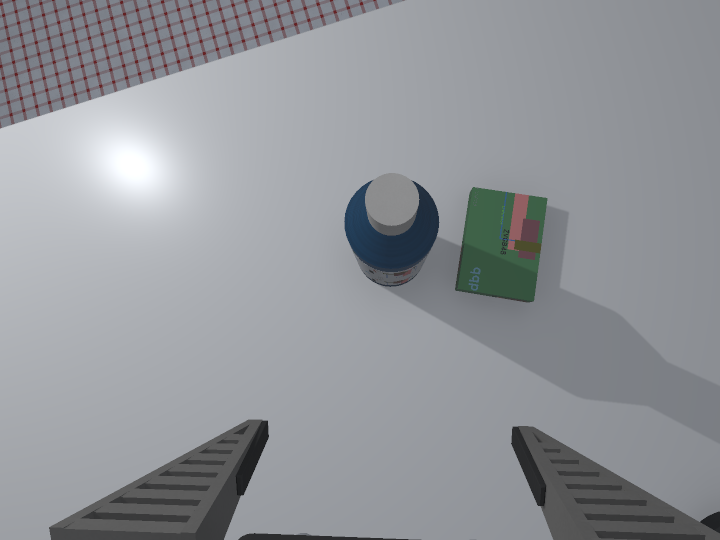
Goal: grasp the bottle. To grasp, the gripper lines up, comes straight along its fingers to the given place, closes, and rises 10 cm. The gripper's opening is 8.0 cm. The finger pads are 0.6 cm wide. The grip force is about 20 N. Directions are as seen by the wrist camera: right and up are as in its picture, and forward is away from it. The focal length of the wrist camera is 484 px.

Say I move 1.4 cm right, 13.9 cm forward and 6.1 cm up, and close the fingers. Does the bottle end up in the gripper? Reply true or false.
false

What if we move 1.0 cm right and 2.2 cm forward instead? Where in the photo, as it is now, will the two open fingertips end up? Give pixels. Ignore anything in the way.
(305, 409) and (519, 414)

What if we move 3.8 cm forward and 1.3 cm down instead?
(286, 429) and (482, 434)
